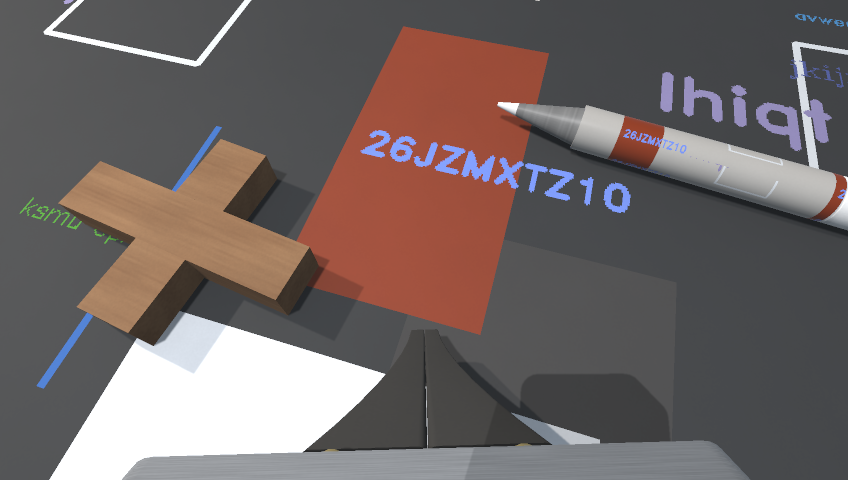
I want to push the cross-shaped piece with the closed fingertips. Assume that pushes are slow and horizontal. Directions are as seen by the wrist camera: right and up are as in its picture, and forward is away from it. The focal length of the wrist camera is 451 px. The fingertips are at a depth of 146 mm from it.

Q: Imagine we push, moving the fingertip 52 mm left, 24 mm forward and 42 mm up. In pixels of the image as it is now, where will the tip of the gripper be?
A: (286, 222)

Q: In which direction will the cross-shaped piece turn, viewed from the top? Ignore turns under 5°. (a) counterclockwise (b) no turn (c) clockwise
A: a
